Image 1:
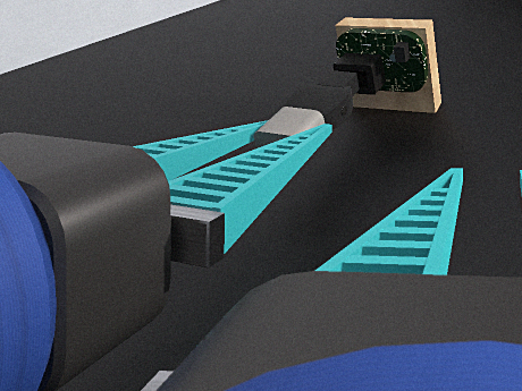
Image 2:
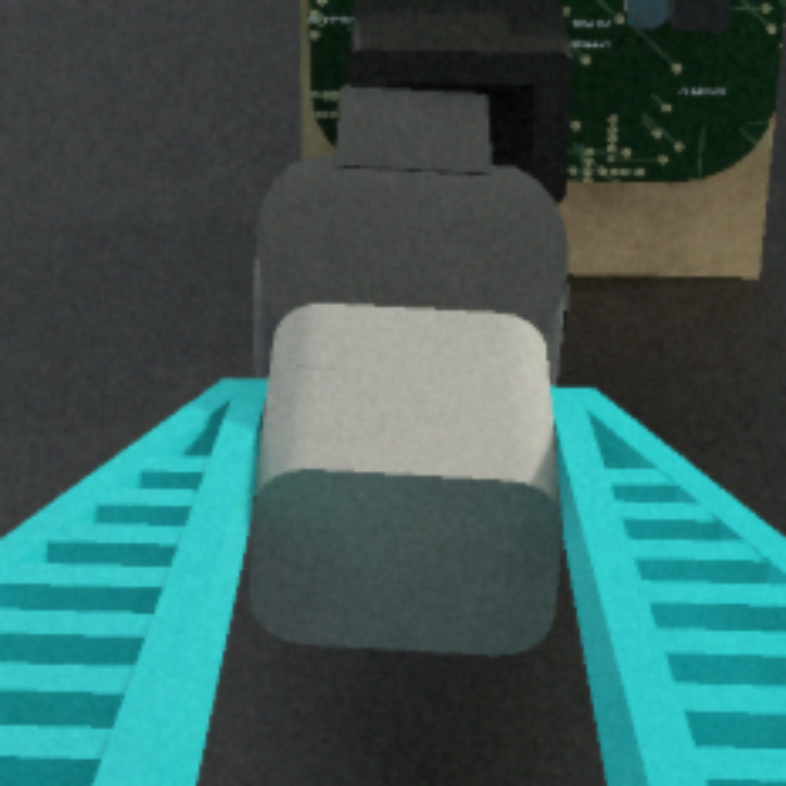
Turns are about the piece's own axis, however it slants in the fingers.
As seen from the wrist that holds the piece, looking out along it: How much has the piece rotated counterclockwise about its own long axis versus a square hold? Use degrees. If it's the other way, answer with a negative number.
-2
